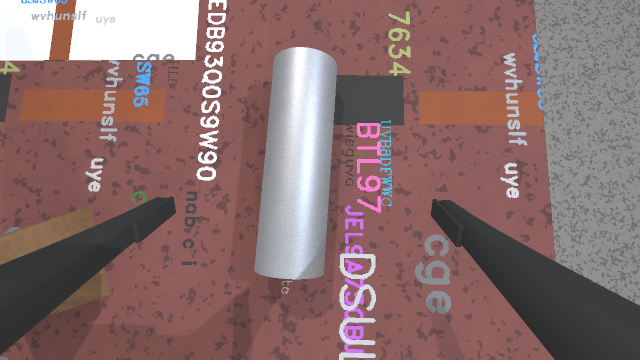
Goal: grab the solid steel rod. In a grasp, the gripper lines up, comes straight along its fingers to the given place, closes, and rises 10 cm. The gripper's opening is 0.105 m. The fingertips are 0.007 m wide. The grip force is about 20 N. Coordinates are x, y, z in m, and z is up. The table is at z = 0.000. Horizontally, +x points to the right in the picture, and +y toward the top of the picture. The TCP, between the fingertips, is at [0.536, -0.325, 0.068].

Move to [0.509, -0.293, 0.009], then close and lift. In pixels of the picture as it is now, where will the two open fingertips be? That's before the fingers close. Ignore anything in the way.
[185, 157] and [349, 158]

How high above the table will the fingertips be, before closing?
0.009 m

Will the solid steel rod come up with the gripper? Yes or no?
Yes

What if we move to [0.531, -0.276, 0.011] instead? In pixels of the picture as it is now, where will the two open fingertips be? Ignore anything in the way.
[219, 129] and [385, 130]

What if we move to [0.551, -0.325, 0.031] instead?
[238, 206] and [432, 208]

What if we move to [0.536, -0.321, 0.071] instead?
[172, 192] and [433, 194]

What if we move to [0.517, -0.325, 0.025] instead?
[181, 207] and [367, 209]

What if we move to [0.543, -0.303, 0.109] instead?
[125, 119] and [509, 120]

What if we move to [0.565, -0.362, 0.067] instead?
[241, 298] and [509, 302]

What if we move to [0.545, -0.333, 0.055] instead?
[207, 223] and [440, 225]
